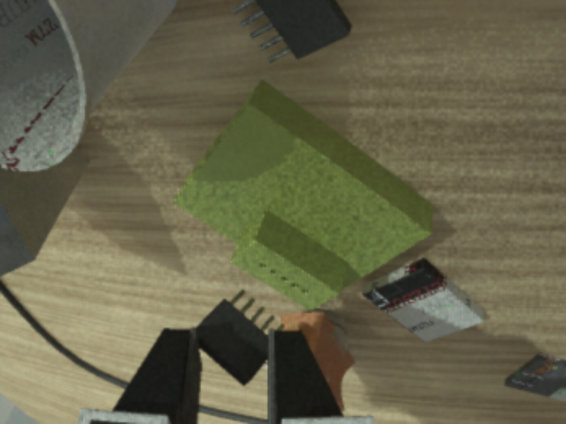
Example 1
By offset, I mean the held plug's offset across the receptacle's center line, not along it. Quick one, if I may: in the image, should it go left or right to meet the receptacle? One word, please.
right

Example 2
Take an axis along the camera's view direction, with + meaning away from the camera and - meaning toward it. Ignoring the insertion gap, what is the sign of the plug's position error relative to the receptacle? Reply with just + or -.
+

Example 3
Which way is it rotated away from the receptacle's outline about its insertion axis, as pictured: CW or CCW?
CCW

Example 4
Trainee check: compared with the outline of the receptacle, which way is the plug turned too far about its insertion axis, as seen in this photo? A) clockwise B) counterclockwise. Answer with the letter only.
B

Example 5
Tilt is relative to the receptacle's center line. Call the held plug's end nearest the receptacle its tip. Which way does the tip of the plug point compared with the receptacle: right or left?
Right

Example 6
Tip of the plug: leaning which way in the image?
Right

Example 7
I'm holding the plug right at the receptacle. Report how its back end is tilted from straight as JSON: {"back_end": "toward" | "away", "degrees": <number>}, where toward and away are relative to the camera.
{"back_end": "toward", "degrees": 7.6}

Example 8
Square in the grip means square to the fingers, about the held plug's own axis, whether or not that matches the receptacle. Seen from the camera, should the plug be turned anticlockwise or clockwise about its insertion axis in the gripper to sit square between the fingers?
Anticlockwise

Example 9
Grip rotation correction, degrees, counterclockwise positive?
+26.9°

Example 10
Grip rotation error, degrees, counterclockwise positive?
-26.9°
